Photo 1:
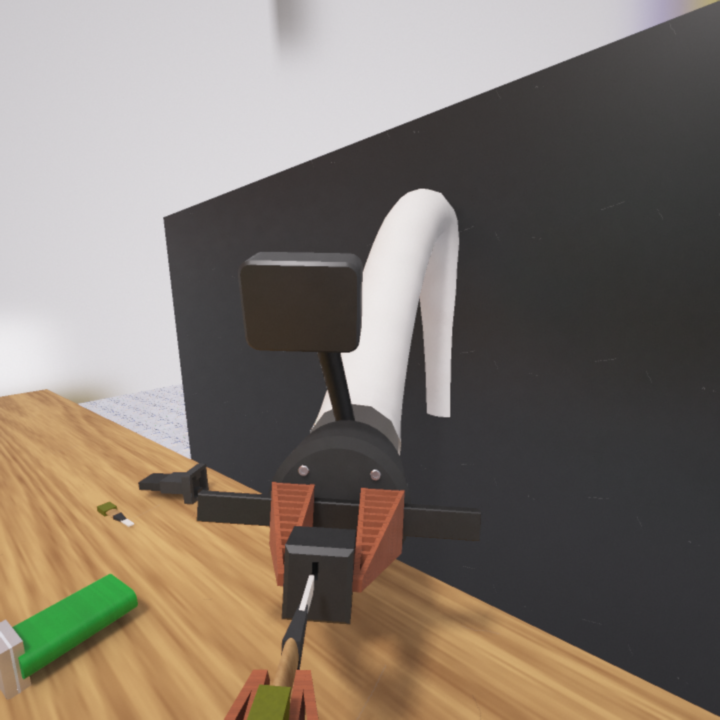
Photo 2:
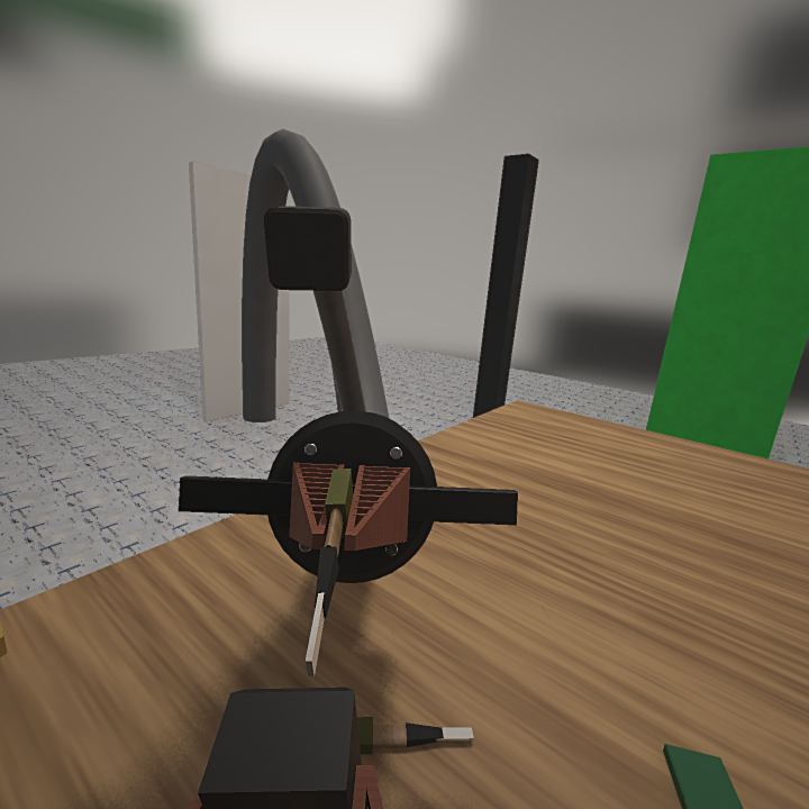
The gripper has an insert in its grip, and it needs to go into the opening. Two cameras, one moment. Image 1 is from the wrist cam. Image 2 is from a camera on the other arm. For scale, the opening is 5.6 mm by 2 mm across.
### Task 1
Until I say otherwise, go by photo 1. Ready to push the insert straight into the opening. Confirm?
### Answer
Yes. It's lined up and straight, so push it straight in.
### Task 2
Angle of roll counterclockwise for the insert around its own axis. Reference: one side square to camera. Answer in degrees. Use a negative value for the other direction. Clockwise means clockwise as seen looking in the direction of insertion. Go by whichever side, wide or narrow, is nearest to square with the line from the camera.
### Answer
13
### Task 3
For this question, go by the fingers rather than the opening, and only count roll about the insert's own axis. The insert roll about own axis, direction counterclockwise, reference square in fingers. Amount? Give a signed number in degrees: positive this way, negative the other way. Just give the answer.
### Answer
-4
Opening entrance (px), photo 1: (315,571)
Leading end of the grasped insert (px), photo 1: (311,583)
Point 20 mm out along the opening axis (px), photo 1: (303,612)
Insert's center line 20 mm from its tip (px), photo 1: (298,630)
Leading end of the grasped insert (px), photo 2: (309,668)
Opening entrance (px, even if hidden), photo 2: (303,705)
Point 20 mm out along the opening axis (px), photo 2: (319,612)
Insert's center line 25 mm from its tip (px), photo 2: (327,571)
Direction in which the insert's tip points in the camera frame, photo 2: [0.01, 0.43, -0.90]
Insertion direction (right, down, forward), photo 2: [0.01, 0.43, -0.90]
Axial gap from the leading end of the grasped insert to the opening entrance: 0.0069 m
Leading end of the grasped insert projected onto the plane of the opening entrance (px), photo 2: (303,705)
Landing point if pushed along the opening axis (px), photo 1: (314,571)
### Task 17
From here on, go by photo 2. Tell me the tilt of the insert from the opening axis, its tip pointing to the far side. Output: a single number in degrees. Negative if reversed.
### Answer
0
